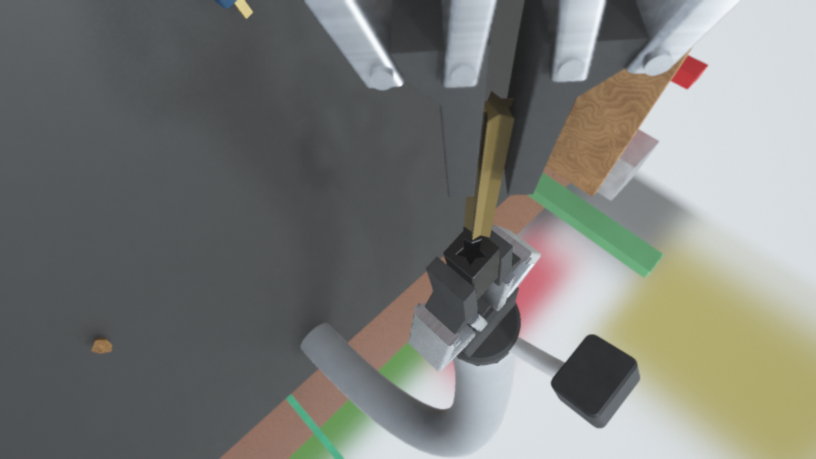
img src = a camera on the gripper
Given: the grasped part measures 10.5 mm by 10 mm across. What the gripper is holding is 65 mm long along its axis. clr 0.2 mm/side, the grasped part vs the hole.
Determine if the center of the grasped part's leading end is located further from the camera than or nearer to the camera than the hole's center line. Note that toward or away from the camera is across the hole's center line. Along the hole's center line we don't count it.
Further
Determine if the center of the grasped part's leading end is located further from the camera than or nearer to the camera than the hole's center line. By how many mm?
5.3 mm further
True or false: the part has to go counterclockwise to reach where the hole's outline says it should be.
True.
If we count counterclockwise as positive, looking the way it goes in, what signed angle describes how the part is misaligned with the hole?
-20°
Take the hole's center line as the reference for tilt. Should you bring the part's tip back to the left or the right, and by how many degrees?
The right, 6°
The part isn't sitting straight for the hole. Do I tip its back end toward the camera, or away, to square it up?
Toward
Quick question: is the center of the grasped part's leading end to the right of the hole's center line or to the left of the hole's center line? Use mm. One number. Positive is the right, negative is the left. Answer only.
3.7
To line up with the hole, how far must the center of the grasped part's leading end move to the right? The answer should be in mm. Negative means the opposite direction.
-3.7
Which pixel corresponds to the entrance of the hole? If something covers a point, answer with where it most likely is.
(471, 250)
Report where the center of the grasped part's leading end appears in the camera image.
(478, 228)
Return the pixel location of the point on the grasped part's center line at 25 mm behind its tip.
(483, 192)
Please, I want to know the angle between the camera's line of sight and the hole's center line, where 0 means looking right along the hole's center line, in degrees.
18
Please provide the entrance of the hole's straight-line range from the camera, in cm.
17.1 cm
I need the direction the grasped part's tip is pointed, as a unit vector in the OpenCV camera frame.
[0.08, 0.46, 0.89]
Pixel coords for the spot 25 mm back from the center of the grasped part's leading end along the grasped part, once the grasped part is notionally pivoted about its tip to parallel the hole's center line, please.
(476, 200)
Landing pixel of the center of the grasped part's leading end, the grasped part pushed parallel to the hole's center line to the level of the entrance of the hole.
(479, 237)
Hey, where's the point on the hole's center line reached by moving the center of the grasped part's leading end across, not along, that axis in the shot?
(470, 242)
